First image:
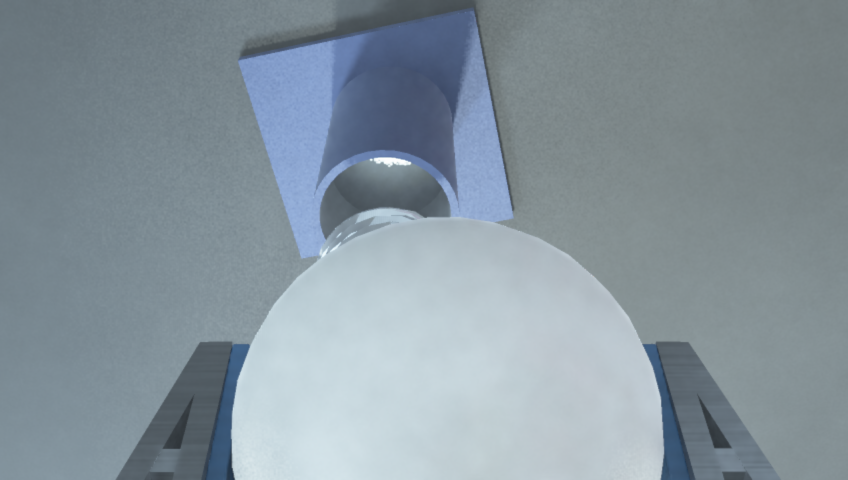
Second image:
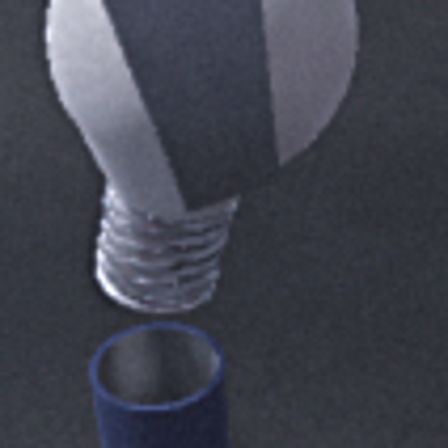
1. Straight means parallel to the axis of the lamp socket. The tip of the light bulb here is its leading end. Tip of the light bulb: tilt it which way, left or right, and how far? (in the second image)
11.7° to the right
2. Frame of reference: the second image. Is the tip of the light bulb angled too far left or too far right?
Too far left
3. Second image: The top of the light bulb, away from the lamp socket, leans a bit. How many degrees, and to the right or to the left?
11.7° to the right
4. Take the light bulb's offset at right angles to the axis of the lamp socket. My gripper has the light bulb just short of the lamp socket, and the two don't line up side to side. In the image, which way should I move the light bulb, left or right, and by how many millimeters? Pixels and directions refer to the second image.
Left, 2 mm
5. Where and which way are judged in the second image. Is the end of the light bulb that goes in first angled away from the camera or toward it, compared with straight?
away
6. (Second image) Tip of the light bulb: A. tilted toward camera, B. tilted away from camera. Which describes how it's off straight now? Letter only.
B
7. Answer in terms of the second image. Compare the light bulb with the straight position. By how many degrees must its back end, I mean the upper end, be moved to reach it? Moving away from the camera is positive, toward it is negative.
+8.8°
